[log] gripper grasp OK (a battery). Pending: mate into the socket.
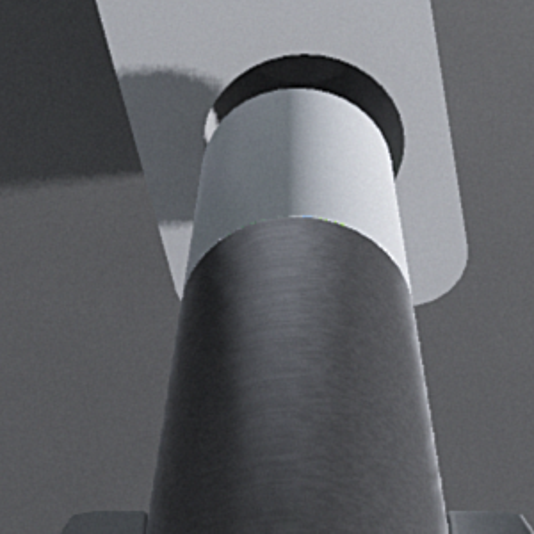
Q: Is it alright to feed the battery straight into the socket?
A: Yes. It's lined up and straight, so push it straight in.

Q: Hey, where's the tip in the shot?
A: (296, 171)

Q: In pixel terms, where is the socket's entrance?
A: (304, 145)

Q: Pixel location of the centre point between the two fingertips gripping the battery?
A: (297, 529)

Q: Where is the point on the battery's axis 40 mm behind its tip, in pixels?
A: (296, 441)

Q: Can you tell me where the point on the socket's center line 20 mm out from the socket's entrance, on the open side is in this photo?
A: (305, 243)

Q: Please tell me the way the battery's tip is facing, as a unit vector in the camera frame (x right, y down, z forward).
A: [0.00, -0.38, 0.93]

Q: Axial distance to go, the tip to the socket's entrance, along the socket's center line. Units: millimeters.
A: 7 mm

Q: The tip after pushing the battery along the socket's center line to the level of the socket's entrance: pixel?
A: (296, 139)

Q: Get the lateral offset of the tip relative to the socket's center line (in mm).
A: 1 mm
